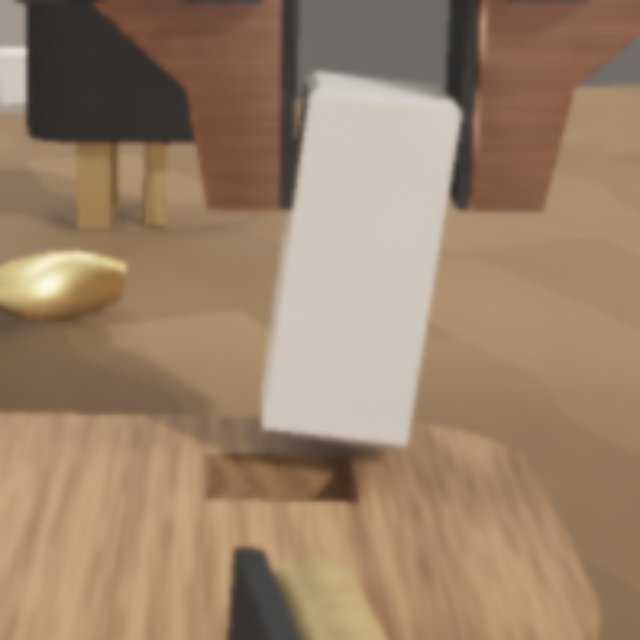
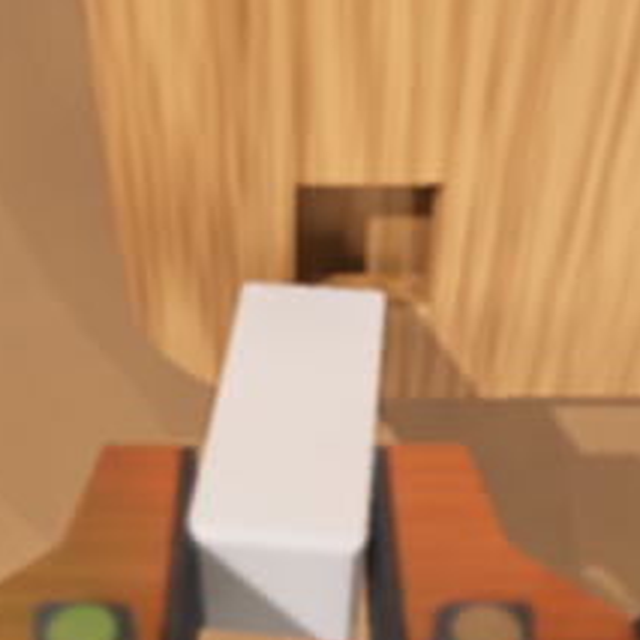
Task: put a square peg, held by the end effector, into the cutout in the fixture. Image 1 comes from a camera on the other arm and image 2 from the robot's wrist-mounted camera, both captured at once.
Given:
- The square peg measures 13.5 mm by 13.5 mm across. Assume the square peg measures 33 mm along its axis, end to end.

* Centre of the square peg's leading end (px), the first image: (330, 424)
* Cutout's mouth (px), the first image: (279, 476)
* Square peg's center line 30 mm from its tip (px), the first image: (376, 118)
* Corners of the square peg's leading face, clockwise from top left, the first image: (268, 400), (387, 415), (396, 450), (270, 434)
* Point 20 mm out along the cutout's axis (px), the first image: (285, 268)
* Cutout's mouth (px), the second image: (366, 247)
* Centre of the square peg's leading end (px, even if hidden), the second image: (313, 338)
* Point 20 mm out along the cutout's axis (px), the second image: (378, 381)
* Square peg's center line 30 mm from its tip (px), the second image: (279, 564)
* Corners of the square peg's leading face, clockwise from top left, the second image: (254, 286), (375, 294), (368, 386), (256, 378)
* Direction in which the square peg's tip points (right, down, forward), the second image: [0.11, -0.73, 0.68]
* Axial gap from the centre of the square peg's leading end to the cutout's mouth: 2.4 mm
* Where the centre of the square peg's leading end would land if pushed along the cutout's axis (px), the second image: (312, 323)
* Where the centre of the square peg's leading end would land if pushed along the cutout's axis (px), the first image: (329, 447)
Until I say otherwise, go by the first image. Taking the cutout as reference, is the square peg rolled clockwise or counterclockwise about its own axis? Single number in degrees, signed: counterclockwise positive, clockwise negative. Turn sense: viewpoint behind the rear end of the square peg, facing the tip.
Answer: 0
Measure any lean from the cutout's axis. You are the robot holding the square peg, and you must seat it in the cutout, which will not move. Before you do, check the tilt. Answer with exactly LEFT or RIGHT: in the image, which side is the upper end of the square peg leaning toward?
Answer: RIGHT
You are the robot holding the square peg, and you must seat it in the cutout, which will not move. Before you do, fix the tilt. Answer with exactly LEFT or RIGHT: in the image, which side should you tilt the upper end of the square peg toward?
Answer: LEFT
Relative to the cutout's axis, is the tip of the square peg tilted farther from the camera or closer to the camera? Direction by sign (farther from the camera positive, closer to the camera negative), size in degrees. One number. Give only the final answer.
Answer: -1
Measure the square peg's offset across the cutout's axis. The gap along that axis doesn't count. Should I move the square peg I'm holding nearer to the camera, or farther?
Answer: I should move it nearer.
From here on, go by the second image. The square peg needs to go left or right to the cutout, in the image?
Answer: Right
